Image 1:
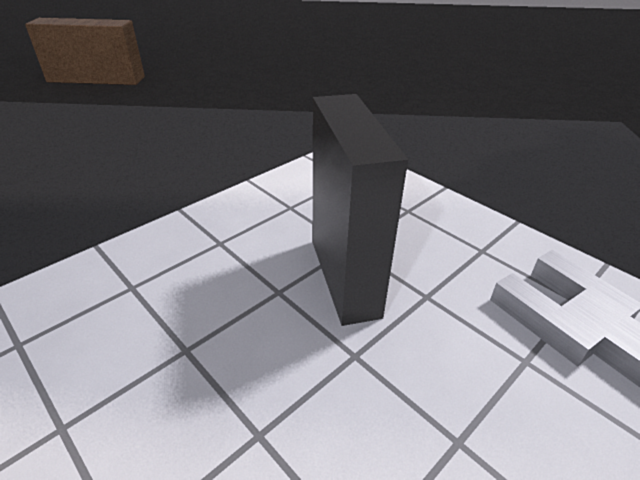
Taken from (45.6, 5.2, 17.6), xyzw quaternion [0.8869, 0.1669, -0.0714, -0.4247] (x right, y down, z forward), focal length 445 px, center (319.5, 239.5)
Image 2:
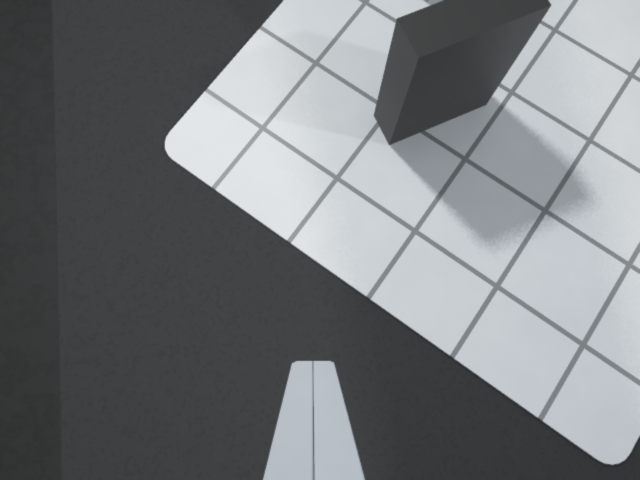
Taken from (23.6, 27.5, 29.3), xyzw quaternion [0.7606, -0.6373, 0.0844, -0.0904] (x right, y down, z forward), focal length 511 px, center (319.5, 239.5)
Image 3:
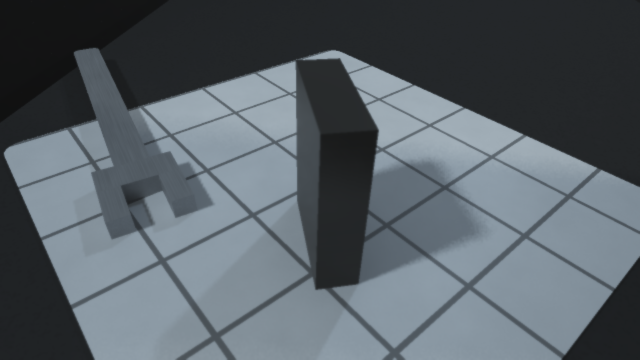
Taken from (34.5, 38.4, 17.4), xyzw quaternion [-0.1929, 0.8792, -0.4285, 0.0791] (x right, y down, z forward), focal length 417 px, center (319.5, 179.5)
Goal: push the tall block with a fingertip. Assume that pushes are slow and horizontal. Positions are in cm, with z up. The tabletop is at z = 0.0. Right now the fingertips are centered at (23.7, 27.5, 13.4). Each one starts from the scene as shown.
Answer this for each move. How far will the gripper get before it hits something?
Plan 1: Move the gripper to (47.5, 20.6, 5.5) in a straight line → About 16.4 cm
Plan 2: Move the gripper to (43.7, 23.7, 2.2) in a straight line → About 16.2 cm
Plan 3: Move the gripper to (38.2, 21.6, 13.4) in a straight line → All the way
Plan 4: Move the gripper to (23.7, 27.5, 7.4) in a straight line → All the way
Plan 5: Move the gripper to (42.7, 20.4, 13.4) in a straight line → All the way
